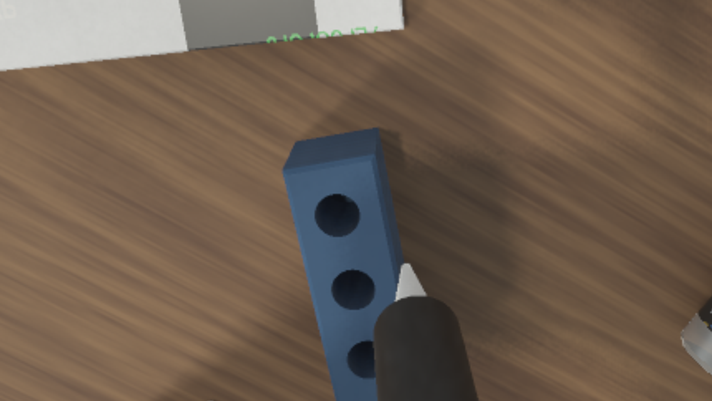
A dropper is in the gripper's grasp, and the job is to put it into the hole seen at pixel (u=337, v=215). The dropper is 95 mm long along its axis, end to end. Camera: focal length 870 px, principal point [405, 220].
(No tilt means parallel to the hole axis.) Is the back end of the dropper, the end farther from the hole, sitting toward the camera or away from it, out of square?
Away from it
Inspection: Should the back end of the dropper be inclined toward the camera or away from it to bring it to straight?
The back end should be inclined 3° toward the camera.
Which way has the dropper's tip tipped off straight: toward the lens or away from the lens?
Toward the lens, by 3°.
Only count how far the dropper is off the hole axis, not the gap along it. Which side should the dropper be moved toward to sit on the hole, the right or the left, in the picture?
left
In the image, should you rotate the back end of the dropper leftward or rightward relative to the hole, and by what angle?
Leftward, 4°
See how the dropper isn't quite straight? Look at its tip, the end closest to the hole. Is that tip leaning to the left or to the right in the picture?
Left
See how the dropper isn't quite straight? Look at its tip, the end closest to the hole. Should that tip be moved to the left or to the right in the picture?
Right
